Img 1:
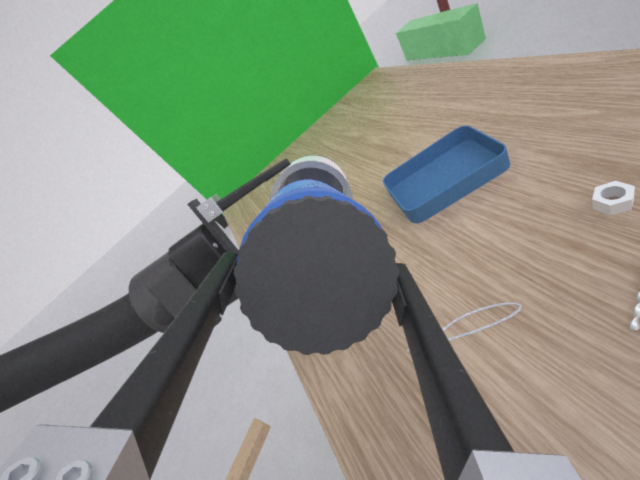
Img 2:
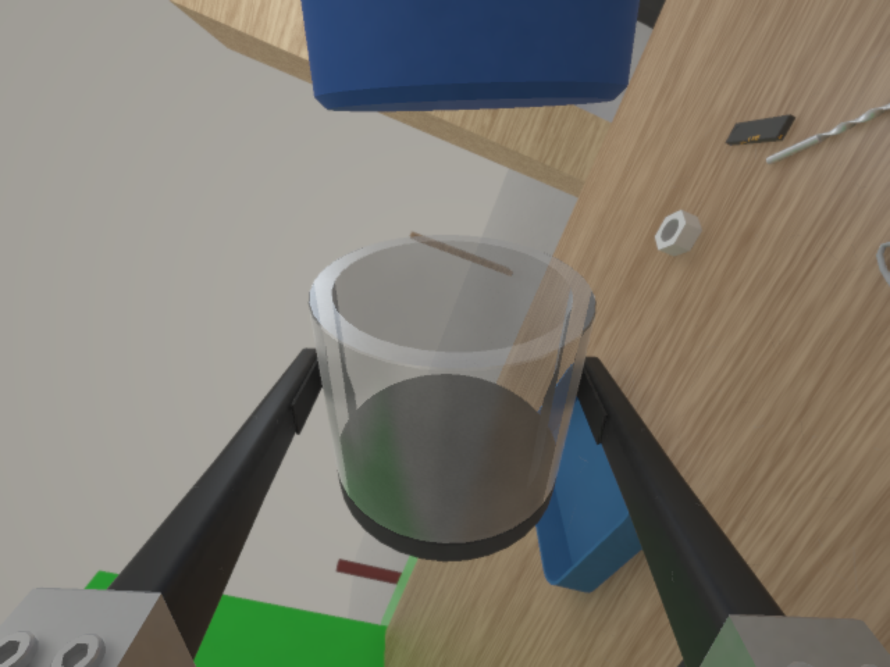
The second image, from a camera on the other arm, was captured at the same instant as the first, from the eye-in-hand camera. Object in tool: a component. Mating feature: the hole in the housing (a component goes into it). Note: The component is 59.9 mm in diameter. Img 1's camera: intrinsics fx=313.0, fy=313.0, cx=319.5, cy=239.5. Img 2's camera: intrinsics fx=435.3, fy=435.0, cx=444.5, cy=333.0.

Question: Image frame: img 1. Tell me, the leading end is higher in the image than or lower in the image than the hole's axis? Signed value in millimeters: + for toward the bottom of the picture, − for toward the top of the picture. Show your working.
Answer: Leading end at (307, 220), hole at (311, 203)
Gap along the axis ≈ 41.7 mm
Pushed straight in, it lands at (309, 207)
Its miss has a component of 3.8 px toward the bottom of the picture
Scale that way ≈ 1.12 px/mm
Offset = 3.8 / 1.12 = 3.4 mm
Final answer: 3.4
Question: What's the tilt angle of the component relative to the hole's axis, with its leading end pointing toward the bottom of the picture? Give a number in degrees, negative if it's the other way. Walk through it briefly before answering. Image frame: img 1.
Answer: Leading end at (307, 220)
50 mm back along its center line: (309, 233)
If it were straight, that would be at (303, 242)
The difference has a component of 8.8 px toward the top of the picture
At about 1.58 px/mm, that's 8.8 / 1.58 = 5.6 mm
Its back end leans asin(5.6 / 50) = 6° that way, so its leading end points toward the bottom of the picture
Final answer: 6
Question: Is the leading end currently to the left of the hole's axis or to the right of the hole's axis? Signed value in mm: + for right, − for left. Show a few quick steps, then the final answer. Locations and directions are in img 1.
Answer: Leading end at (307, 220), hole at (311, 203)
Gap along the axis ≈ 41.7 mm
Pushed straight in, it lands at (309, 207)
Its miss has a component of 1.6 px left
Scale that way ≈ 1.14 px/mm
Offset = 1.6 / 1.14 = 1.4 mm
Final answer: -1.4
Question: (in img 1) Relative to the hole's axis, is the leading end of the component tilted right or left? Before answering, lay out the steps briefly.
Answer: Leading end at (307, 220)
50 mm back along its center line: (309, 233)
If it were straight, that would be at (303, 242)
The difference has a component of 6.3 px right
At about 1.67 px/mm, that's 6.3 / 1.67 = 3.8 mm
Its back end leans asin(3.8 / 50) = 4° that way, so its leading end points left
Final answer: Left
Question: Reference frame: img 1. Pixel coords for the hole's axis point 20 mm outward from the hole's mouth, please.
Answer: (310, 208)
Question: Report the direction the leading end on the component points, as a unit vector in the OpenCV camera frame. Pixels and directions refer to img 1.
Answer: [-0.06, -0.22, 0.97]
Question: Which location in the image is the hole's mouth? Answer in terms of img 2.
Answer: (452, 283)
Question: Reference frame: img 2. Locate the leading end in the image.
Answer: (467, 106)
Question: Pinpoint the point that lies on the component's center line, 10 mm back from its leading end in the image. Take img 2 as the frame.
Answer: (467, 47)
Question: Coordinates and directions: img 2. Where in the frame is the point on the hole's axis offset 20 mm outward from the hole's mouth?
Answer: (454, 207)
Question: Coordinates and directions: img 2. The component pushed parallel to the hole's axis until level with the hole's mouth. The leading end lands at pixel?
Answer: (460, 289)
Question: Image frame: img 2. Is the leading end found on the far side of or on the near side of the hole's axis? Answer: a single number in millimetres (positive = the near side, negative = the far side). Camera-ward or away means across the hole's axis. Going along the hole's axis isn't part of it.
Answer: 3.1
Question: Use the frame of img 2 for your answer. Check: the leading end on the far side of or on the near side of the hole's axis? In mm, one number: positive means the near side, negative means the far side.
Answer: 3.1
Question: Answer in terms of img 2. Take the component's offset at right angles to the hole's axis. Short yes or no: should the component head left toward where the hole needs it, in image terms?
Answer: Yes
